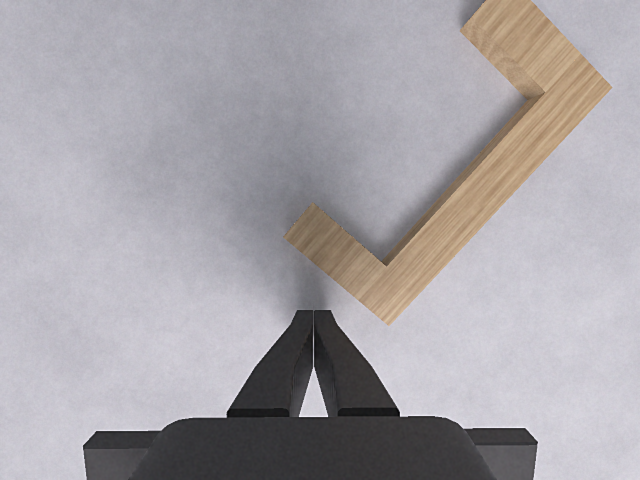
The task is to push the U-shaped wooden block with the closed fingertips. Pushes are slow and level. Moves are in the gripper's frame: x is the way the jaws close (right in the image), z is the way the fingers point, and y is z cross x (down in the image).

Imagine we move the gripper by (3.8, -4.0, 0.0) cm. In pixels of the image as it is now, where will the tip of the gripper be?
(387, 257)

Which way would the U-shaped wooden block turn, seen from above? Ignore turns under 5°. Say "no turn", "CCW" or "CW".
no turn
